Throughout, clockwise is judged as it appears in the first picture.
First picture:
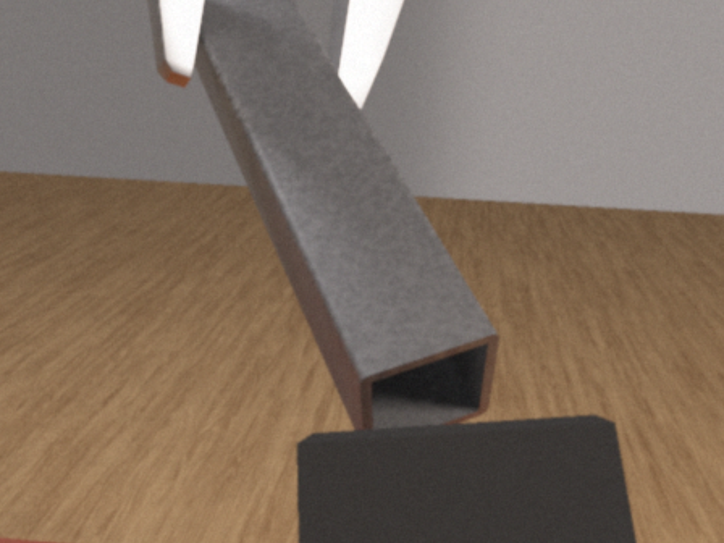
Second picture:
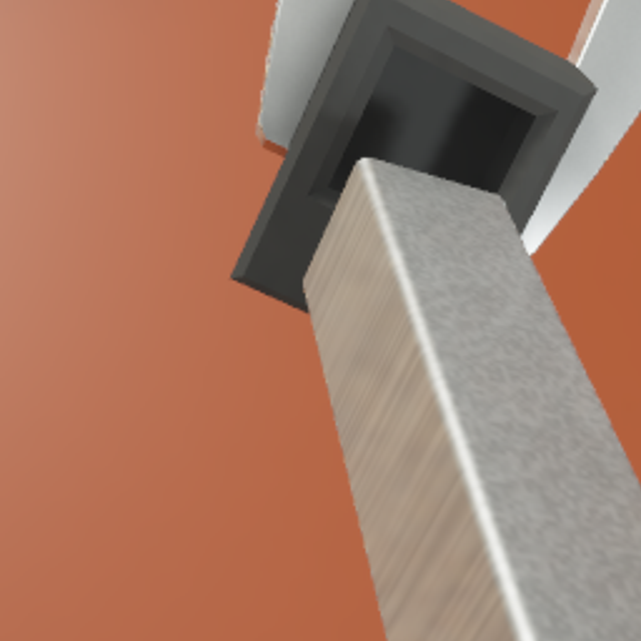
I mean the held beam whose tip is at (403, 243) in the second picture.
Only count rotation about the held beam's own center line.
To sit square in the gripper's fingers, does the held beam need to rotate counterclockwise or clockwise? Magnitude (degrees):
clockwise, 29°
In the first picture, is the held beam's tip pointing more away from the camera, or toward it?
toward
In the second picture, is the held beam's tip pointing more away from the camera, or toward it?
away
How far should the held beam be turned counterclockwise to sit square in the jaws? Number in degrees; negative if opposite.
-29
